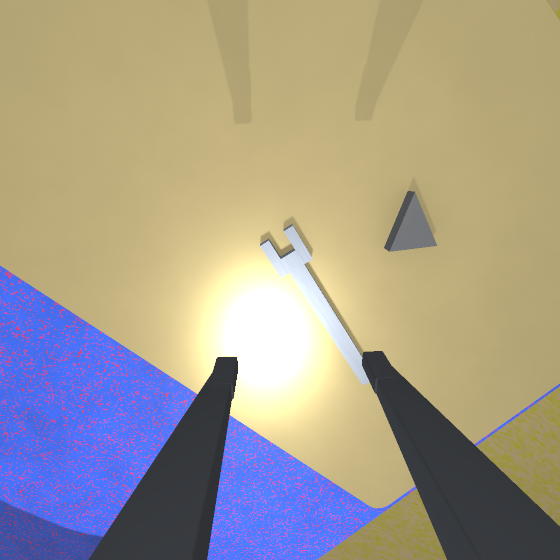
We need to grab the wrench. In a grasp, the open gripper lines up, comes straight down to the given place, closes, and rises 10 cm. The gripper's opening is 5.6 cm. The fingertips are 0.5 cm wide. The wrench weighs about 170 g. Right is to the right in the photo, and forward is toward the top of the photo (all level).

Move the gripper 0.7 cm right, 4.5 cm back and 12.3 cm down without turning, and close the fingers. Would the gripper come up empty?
Yes

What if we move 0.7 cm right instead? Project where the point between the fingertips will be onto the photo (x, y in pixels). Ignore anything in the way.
[316, 360]

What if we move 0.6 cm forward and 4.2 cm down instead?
[294, 308]
